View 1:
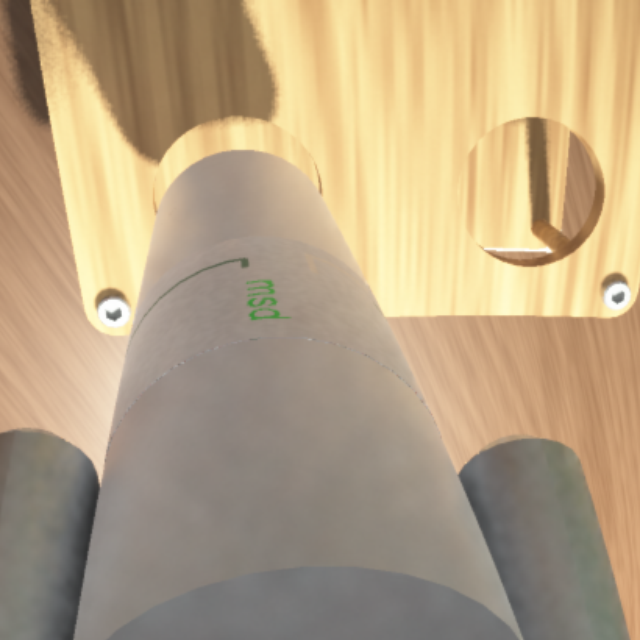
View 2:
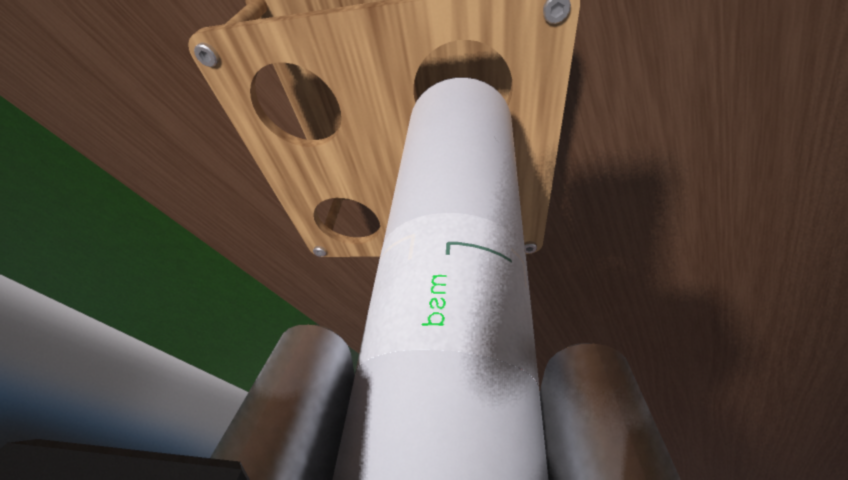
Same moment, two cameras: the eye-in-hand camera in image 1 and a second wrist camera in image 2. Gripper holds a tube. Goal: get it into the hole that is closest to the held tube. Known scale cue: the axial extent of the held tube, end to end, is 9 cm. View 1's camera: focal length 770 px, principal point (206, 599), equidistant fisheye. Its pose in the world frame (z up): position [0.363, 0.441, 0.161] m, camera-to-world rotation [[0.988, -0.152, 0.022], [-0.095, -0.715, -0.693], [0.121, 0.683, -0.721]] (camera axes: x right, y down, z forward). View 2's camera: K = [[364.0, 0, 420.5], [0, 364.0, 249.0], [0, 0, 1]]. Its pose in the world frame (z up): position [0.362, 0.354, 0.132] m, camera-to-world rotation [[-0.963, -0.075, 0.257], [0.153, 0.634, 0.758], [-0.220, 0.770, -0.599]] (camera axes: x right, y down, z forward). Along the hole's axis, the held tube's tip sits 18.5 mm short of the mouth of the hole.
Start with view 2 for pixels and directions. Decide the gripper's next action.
It's lined up and straight, so push it straight in.
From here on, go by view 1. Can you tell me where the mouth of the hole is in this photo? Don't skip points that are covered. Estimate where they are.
(237, 197)
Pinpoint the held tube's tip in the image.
(242, 230)
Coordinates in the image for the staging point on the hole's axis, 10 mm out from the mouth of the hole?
(240, 211)
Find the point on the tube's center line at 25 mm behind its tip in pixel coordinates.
(250, 288)
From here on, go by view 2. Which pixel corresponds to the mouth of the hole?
(462, 92)
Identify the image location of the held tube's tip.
(460, 125)
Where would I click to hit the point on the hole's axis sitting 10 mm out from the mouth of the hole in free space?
(461, 110)
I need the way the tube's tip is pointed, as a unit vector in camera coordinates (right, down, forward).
[0.10, -0.77, 0.63]
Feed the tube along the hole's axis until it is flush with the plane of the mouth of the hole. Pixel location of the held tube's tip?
(462, 90)
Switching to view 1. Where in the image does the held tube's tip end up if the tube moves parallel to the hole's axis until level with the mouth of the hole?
(237, 200)
